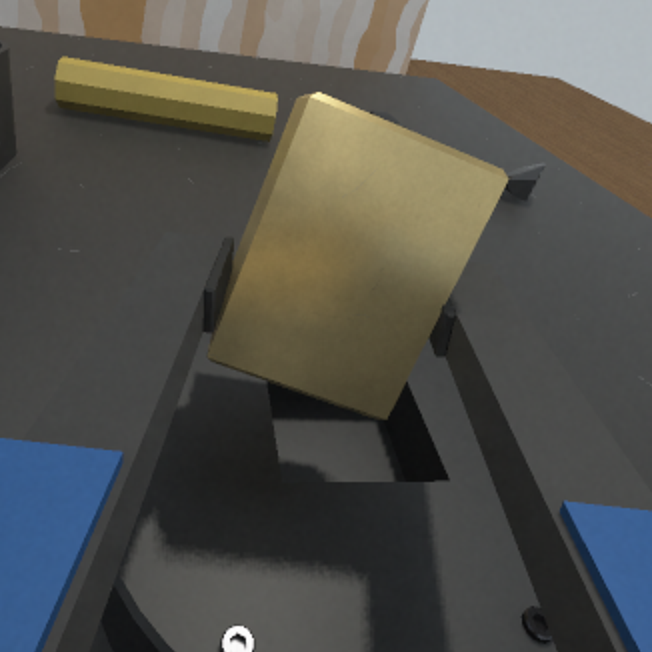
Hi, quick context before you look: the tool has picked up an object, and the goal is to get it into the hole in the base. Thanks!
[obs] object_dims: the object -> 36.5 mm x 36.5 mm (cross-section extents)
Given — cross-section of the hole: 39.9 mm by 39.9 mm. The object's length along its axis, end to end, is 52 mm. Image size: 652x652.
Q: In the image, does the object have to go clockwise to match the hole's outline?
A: No.

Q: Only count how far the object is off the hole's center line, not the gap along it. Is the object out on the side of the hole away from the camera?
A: No

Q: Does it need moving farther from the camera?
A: Yes.

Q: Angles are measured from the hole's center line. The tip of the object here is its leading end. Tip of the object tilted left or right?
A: Left

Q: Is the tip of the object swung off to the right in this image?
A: No.

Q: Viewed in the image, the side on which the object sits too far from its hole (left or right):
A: Left

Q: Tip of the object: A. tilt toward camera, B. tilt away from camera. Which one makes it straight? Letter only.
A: B

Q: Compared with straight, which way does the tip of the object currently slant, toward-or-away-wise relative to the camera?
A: Toward the camera
